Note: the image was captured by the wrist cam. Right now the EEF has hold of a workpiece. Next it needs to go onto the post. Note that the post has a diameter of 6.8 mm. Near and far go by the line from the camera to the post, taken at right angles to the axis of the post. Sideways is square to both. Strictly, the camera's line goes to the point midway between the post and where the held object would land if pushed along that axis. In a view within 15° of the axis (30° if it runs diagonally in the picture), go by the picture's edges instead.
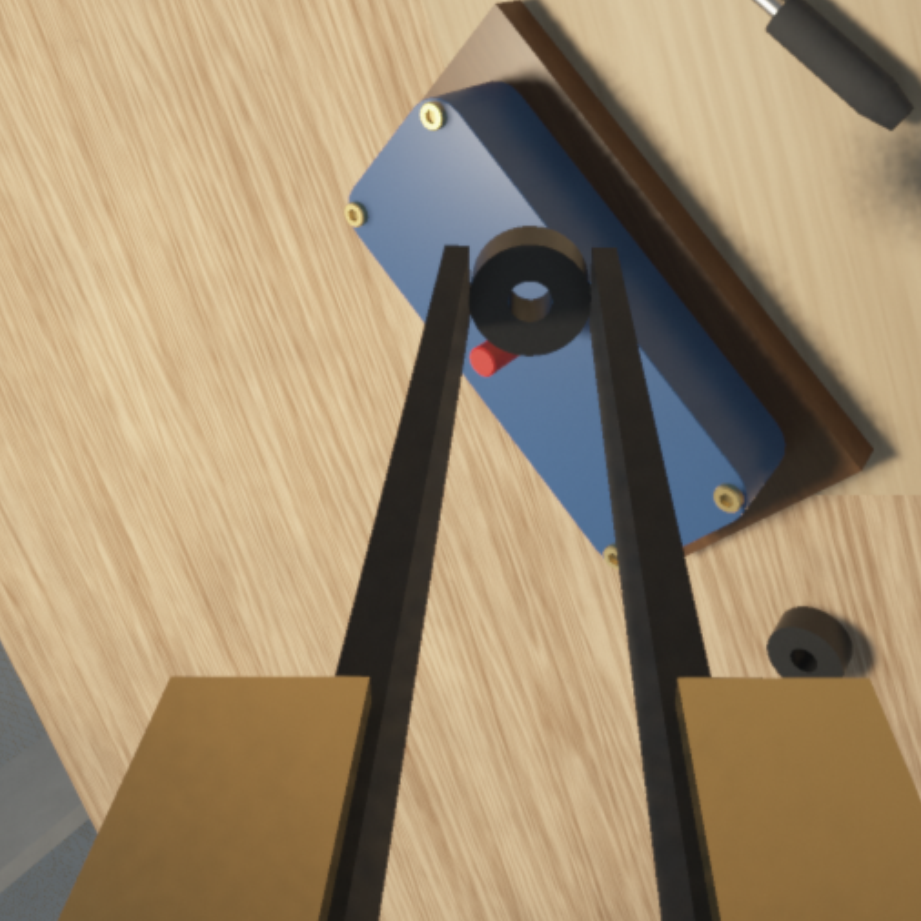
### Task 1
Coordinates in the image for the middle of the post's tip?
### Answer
[481, 362]
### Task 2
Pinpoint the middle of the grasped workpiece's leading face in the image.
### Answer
[530, 280]
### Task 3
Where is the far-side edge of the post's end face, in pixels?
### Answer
[473, 367]
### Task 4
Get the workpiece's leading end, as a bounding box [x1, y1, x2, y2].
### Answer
[472, 225, 587, 331]
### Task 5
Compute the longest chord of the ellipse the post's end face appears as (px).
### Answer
28
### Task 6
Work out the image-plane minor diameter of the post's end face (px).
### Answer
20
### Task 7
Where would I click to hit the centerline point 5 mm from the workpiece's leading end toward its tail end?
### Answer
[530, 291]
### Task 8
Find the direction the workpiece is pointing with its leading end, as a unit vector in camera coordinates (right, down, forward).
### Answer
[-0.02, -0.42, 0.91]
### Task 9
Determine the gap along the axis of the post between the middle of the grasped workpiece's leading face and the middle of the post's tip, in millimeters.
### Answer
11.9
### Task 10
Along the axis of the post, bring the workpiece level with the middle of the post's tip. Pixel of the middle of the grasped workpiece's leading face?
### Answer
[566, 259]
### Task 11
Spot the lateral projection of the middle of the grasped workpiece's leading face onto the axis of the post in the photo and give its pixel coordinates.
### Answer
[445, 386]
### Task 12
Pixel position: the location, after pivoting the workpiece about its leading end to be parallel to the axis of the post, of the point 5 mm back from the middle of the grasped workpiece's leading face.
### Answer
[514, 289]
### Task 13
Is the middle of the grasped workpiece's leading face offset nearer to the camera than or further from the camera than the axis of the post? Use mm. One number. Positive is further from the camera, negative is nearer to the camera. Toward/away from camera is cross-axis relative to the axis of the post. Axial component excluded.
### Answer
-33.5
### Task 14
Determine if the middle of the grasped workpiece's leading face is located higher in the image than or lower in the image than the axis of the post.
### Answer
Higher
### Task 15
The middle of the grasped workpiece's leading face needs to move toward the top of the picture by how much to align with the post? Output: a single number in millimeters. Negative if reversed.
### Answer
-8.4
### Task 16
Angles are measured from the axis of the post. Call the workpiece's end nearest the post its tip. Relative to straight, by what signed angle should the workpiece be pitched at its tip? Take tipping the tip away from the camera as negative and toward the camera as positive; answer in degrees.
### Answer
+27°
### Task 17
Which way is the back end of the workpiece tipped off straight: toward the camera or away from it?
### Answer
The back end is tipped toward the camera.
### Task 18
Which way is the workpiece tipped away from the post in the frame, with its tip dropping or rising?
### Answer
rising
